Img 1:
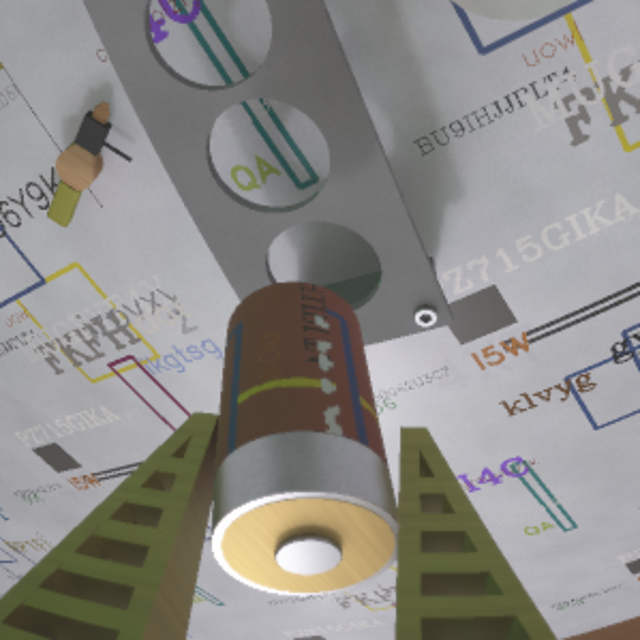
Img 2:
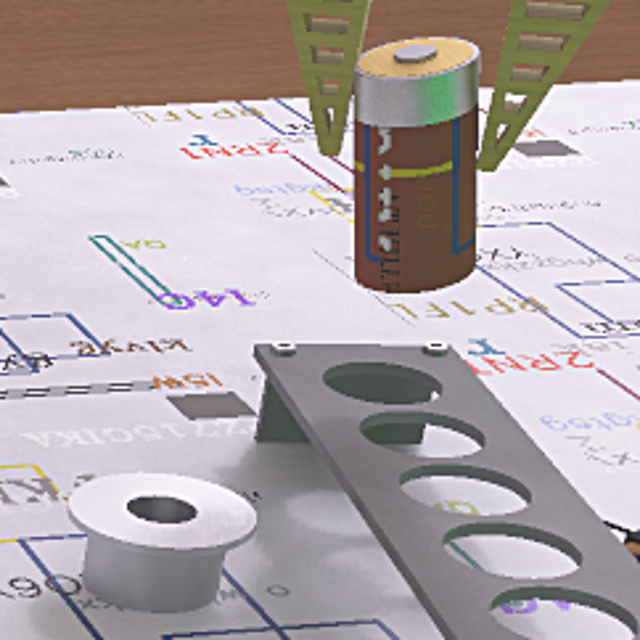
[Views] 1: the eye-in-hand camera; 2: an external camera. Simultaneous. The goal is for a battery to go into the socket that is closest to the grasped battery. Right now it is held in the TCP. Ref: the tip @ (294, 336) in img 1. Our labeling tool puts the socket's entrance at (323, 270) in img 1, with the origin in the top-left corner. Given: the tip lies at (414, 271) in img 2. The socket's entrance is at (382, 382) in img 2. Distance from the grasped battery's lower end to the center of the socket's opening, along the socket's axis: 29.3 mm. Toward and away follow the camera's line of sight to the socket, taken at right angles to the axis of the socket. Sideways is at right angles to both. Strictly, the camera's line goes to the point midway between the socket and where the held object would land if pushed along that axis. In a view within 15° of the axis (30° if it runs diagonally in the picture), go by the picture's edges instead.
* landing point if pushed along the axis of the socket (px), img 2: (388, 391)
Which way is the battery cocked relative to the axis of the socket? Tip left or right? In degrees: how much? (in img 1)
left, 9°
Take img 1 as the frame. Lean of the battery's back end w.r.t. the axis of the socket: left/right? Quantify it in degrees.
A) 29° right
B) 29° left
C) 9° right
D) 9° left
C
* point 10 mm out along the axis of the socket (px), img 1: (317, 297)
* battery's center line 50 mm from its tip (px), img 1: (308, 550)
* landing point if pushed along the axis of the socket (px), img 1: (314, 251)
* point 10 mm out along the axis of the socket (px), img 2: (391, 342)
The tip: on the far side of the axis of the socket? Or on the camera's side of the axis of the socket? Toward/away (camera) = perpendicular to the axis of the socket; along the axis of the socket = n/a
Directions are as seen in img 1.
camera's side
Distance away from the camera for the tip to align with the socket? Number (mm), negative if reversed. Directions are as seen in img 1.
5
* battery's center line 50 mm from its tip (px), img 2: (415, 57)
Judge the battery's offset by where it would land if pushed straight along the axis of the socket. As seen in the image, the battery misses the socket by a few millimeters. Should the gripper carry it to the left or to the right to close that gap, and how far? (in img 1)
To the right, 3 mm
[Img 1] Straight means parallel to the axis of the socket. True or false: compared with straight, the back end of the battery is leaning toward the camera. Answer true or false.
true
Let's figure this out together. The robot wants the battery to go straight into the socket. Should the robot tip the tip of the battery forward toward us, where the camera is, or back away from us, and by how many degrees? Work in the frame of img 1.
Forward toward us, 8 degrees.
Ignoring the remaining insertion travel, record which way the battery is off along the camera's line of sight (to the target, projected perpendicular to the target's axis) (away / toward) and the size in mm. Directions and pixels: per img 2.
Toward, 5 mm
